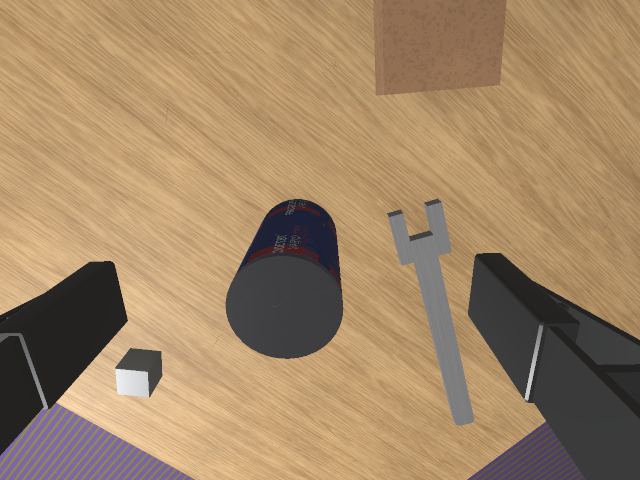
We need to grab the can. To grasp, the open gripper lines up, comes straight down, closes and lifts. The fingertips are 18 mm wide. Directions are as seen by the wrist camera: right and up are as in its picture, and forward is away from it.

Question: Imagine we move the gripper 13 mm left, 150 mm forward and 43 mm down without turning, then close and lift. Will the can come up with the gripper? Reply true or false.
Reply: false

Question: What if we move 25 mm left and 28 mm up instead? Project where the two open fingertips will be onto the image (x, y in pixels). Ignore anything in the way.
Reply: (38, 198) and (385, 190)

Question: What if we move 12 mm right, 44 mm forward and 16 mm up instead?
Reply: (206, 239) and (456, 234)
